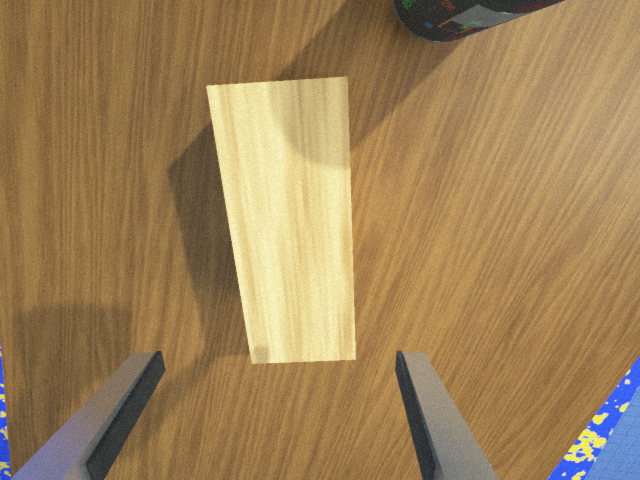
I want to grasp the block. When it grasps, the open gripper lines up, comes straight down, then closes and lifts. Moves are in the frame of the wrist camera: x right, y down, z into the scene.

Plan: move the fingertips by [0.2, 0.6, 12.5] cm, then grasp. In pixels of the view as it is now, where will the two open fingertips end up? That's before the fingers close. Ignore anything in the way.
[255, 302] and [356, 302]

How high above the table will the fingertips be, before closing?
1.9 cm

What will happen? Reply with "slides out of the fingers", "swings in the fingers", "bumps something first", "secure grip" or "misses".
secure grip

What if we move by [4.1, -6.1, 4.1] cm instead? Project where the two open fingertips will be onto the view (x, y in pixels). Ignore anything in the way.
[318, 162] and [482, 161]

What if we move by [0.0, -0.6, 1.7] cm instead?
[187, 324] and [384, 323]

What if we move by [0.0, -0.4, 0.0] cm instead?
[164, 346] and [395, 346]
